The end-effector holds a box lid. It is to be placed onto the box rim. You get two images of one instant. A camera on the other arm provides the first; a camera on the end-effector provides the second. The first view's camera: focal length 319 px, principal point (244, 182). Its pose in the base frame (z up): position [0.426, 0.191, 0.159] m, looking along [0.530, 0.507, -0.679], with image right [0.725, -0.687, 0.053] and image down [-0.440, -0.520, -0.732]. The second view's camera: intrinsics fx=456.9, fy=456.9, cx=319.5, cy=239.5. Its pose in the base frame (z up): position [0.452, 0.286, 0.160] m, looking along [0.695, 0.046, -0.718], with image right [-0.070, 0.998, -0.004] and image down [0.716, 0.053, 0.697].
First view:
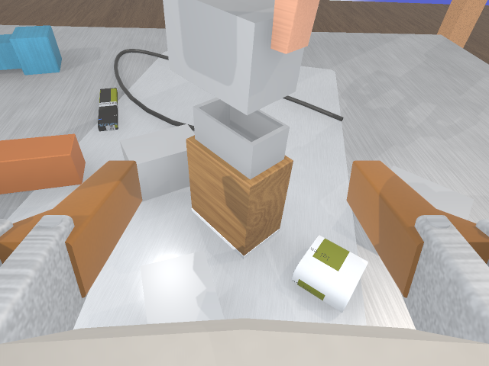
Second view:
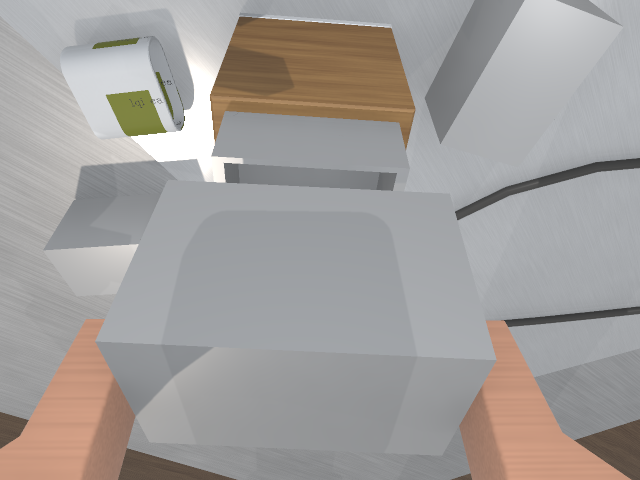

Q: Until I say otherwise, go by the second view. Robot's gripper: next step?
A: Shift the box lid 6.5 mm away from the viewer. Then guide it straight on.

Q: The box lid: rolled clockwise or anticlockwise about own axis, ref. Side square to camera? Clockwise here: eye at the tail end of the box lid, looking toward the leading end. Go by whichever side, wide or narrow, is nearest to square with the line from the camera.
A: anticlockwise

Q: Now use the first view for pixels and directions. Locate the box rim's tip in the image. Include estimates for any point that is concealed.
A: (239, 116)

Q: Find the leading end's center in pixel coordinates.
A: (231, 80)

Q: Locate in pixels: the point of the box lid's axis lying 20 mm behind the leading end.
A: (233, 32)

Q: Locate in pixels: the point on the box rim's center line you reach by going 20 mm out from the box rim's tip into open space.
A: (241, 76)

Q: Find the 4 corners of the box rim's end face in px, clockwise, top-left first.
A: (192, 106), (229, 92), (289, 126), (253, 146)

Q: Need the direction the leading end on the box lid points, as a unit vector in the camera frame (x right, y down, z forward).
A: [-0.07, 0.72, 0.69]

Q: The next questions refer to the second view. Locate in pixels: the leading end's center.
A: (307, 246)

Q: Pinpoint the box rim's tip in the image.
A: (308, 205)

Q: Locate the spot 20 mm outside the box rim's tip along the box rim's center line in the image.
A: (306, 269)

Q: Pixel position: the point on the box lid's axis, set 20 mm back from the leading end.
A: (301, 334)

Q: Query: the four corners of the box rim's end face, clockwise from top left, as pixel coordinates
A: (211, 156), (409, 168), (390, 247), (220, 238)

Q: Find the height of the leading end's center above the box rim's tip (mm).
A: 19.9

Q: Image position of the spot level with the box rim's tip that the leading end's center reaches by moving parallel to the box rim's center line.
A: (309, 183)

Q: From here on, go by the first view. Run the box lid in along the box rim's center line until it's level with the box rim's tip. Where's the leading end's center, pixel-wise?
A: (230, 120)

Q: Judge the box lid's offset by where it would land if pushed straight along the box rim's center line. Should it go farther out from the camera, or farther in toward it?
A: Farther out from the camera, 4.5 mm.

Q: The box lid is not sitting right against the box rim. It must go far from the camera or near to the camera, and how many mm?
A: Far from the camera, by 4.5 mm.
